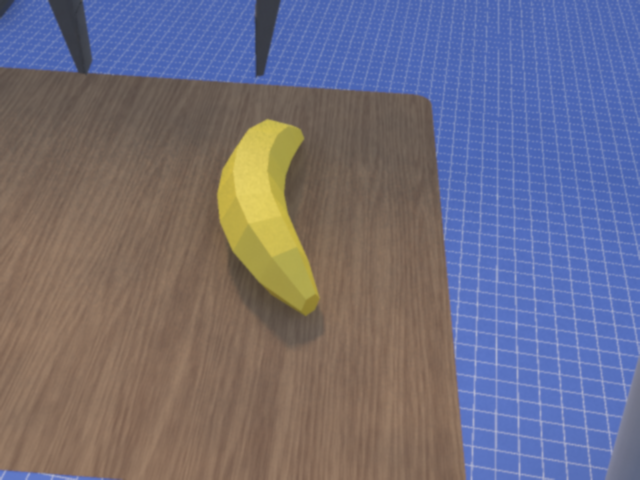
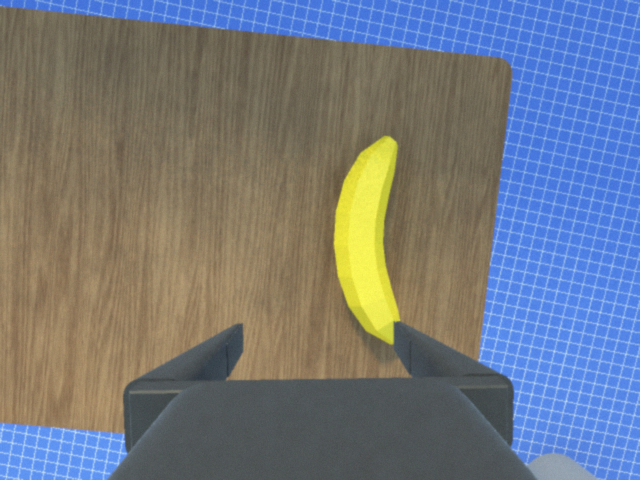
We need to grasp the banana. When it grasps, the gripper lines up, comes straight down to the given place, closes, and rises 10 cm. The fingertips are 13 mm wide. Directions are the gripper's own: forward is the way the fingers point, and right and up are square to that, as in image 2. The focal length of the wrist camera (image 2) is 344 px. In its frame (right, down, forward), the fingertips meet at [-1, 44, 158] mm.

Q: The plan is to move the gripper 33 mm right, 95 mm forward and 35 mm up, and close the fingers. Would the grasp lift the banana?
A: Yes

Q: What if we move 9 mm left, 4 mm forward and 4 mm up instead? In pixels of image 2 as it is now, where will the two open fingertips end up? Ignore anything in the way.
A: [226, 326] and [373, 324]

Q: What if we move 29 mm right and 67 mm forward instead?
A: [309, 302] and [414, 301]
